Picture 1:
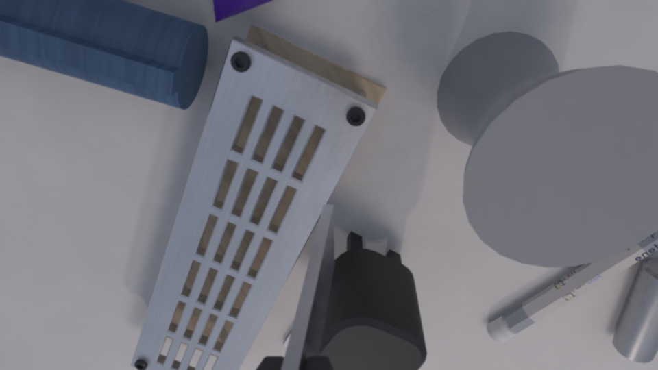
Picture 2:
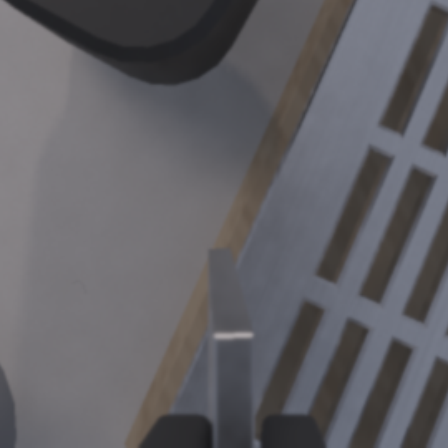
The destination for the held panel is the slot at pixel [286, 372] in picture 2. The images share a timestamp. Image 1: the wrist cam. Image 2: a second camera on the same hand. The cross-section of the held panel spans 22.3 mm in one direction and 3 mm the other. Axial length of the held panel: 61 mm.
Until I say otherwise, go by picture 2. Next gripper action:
Twist the held panel 25° clockwise, as seen from its back end. Move the held panel 11.8 mm right and 12.2 mm down in the image. Then push it straight in.
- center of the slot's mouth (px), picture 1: [307, 155]
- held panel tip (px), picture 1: [329, 234]
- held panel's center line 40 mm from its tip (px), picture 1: [308, 337]
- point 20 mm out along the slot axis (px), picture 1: [297, 180]
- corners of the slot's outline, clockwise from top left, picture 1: [315, 126], [325, 130], [300, 181], [291, 177]
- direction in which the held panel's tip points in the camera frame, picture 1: [0.12, -0.47, 0.88]
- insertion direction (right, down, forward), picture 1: [0.12, -0.47, 0.88]
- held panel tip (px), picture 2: [219, 334]
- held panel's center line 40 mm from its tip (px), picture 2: [227, 415]
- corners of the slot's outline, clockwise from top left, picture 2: [305, 301], [325, 310], [268, 446], [247, 437]
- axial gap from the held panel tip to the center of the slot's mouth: 31.7 mm
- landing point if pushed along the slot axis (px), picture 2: [215, 297]
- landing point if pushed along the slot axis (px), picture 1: [339, 186]

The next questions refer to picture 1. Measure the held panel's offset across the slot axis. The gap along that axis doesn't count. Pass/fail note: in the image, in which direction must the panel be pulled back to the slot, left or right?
Left

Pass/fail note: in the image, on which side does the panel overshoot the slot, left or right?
Right
